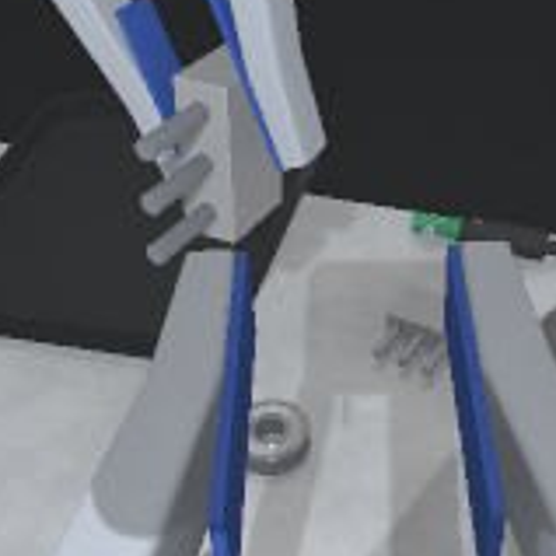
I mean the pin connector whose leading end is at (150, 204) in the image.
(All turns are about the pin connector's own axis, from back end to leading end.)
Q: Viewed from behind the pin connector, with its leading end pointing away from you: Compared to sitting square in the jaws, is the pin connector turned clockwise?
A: no
